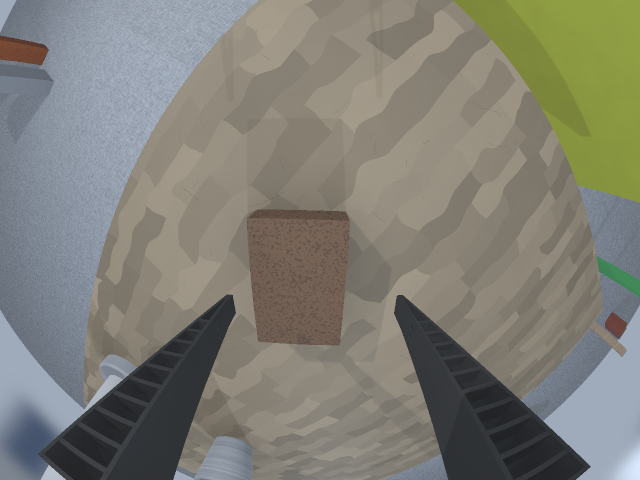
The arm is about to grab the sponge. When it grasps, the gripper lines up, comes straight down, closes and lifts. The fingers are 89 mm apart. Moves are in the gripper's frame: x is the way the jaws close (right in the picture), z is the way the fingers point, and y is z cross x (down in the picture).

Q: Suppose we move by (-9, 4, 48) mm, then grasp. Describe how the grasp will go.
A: It's held firmly, and lifts cleanly.
